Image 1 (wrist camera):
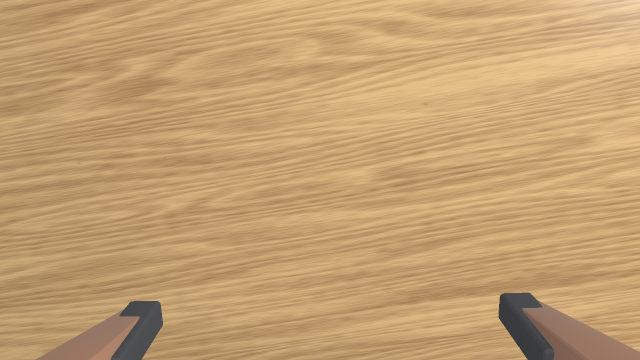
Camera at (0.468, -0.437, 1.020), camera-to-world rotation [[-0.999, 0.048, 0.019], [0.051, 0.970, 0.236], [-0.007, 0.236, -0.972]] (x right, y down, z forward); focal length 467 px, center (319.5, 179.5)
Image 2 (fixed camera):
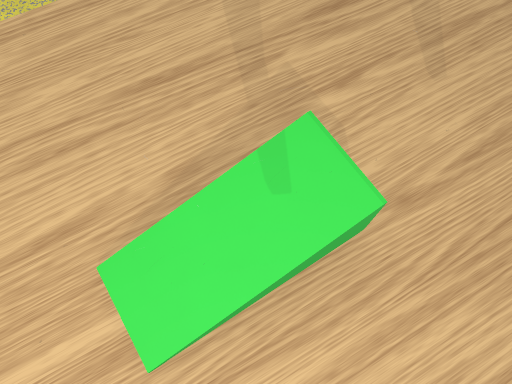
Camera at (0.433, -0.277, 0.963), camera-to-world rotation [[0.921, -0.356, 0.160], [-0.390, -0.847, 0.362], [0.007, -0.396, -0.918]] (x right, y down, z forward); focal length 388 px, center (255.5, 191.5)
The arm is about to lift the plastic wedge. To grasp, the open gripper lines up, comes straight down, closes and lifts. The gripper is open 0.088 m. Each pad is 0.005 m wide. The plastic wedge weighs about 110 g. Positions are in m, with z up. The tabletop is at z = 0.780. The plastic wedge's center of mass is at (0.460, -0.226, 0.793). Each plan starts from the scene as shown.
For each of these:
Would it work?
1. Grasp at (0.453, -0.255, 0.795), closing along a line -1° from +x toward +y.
No
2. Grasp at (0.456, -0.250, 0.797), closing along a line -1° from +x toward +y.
No
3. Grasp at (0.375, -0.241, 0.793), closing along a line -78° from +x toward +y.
No
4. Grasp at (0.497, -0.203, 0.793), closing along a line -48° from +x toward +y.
No
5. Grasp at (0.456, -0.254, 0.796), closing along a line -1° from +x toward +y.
No
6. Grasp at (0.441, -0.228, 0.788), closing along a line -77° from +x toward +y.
Yes
